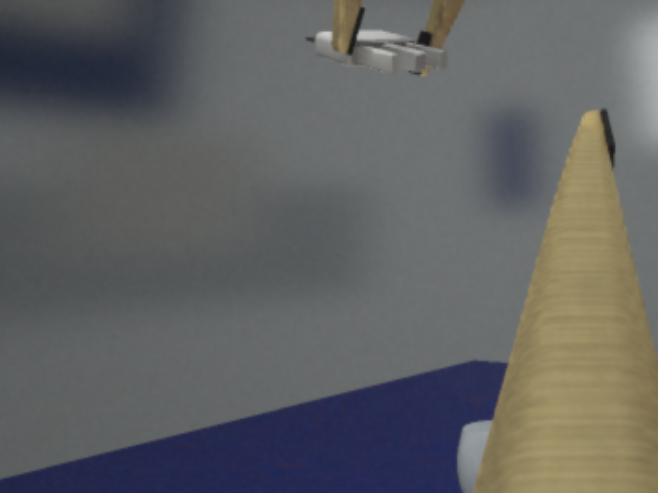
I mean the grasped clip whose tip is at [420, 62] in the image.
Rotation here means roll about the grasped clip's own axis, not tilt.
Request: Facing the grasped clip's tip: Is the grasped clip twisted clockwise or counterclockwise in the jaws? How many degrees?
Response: Counterclockwise, 18.0 degrees
